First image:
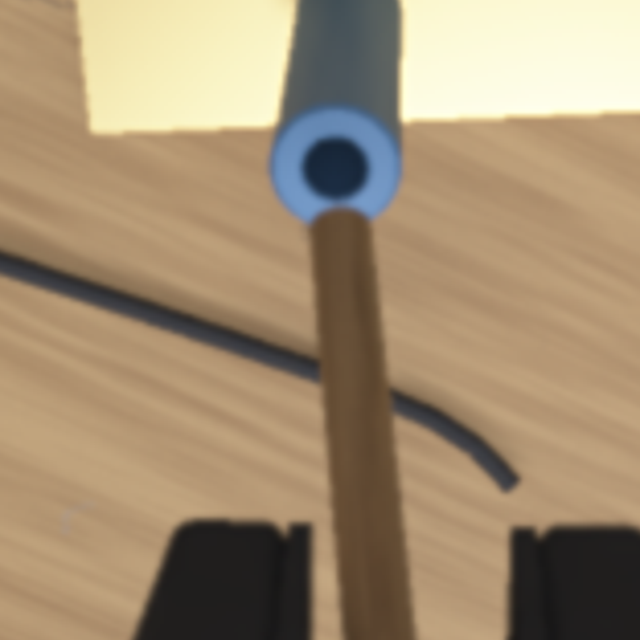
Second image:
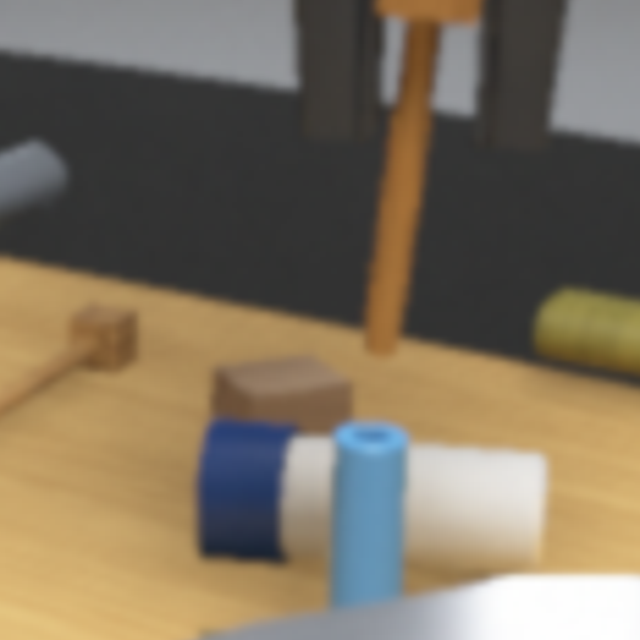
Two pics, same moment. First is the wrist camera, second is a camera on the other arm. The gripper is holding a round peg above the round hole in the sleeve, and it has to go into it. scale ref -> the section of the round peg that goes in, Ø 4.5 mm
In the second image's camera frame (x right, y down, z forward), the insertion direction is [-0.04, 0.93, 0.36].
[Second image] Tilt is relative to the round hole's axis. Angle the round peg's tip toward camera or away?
toward
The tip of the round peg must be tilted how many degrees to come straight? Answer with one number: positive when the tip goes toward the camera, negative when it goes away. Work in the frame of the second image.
+23°
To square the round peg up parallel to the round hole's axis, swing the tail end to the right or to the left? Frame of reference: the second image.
left
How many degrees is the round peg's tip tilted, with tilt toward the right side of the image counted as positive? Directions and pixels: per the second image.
-4°
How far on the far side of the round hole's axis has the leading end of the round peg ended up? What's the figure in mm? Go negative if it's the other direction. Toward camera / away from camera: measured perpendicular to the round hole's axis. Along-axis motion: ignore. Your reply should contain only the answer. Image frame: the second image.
-0.3
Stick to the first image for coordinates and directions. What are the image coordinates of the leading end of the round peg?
[340, 229]
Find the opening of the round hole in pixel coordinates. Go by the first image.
[335, 168]
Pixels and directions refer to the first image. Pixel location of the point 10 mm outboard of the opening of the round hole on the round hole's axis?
[331, 214]
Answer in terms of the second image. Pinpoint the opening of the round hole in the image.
[371, 434]
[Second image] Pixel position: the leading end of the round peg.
[380, 346]
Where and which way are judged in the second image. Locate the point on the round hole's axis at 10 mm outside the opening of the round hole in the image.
[374, 363]
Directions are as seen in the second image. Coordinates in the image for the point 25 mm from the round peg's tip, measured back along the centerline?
[401, 194]
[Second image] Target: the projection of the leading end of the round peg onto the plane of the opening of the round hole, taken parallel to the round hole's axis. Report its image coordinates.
[376, 435]
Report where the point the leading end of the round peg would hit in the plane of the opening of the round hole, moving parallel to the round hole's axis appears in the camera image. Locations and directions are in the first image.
[344, 172]
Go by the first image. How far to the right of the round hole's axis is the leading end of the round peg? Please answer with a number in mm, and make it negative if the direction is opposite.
0.7
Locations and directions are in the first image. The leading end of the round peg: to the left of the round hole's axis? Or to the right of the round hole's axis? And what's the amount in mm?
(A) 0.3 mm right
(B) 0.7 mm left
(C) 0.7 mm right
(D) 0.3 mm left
C
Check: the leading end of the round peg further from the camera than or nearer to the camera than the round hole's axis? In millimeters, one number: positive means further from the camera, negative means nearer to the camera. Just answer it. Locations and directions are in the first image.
0.2
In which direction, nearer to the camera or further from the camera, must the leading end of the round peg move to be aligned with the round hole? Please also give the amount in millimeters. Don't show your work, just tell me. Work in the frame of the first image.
nearer, 0.2 mm
